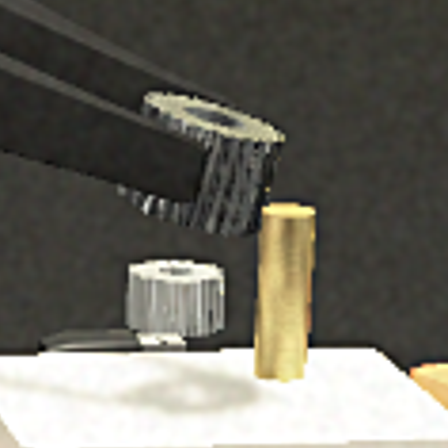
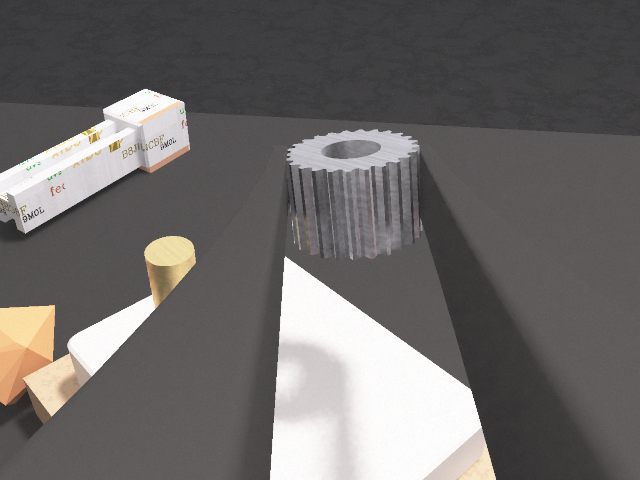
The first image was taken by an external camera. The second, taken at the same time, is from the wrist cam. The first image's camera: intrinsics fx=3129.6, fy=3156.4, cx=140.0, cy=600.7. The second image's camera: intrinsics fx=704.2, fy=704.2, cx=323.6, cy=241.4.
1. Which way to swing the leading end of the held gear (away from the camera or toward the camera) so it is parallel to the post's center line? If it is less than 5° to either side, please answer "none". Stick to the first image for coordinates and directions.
none
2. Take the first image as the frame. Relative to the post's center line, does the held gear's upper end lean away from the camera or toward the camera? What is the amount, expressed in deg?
Toward, 0.6°
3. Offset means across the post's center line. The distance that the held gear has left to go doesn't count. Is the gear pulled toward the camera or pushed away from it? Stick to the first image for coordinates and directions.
pulled
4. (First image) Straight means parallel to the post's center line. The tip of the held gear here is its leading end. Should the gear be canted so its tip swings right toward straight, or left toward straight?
Right
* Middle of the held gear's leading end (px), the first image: [186, 210]
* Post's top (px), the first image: [288, 210]
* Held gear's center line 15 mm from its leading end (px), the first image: [209, 135]
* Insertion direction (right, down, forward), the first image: [-0.04, 0.94, 0.33]
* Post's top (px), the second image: [169, 250]
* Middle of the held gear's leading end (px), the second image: [357, 231]
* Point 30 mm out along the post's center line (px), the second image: [149, 130]
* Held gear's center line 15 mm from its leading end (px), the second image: [352, 165]
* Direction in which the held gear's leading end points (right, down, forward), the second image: [0.09, 0.90, 0.42]
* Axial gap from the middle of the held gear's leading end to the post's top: 6.7 mm
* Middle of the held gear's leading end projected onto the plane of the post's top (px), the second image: [356, 256]
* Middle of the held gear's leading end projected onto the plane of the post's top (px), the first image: [185, 245]
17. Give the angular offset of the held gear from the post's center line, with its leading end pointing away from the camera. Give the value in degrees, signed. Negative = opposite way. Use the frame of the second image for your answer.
-13.1
